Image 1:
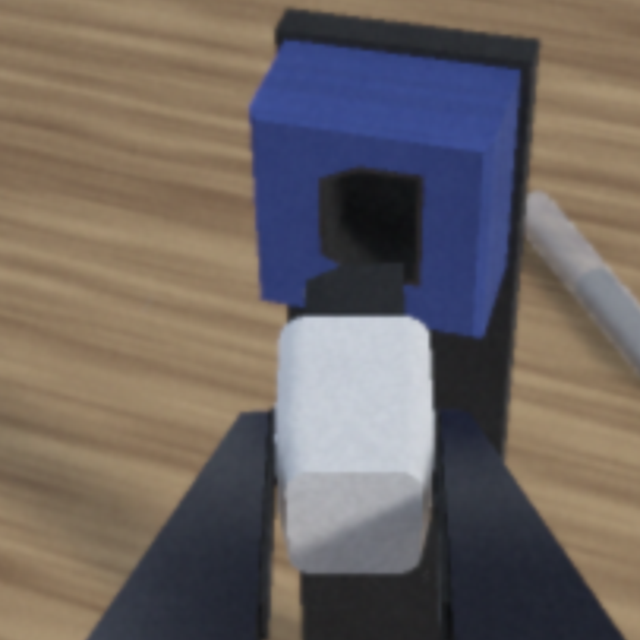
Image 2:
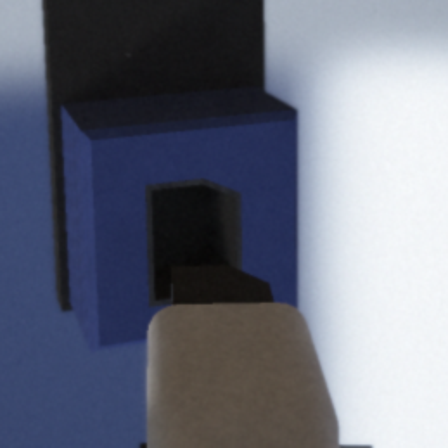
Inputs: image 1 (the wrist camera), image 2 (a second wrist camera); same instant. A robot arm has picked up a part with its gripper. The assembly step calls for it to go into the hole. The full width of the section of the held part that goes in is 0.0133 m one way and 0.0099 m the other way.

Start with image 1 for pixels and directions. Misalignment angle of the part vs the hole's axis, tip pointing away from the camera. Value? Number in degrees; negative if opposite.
+7
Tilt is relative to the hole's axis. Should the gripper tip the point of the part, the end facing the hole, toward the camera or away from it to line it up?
Toward the camera
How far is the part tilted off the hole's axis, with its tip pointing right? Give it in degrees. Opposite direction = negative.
-14
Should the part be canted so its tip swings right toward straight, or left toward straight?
Right
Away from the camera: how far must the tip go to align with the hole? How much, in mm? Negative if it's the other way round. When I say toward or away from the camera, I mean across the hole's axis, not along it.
+3
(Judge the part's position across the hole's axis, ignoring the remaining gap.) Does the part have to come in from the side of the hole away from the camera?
No
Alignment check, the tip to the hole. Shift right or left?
left
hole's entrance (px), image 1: (370, 224)
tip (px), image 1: (354, 314)
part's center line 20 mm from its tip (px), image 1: (354, 446)
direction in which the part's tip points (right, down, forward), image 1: [0.04, -0.69, 0.72]
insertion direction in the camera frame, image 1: [0.30, -0.69, 0.66]
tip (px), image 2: (220, 324)
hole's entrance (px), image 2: (195, 240)
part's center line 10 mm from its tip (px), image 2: (228, 381)
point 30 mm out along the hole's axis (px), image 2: (297, 364)
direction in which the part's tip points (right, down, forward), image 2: [0.01, -0.21, 0.98]
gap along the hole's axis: 17 mm
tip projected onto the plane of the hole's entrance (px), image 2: (172, 258)
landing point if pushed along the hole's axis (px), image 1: (395, 214)
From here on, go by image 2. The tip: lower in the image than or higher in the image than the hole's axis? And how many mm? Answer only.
2 mm lower
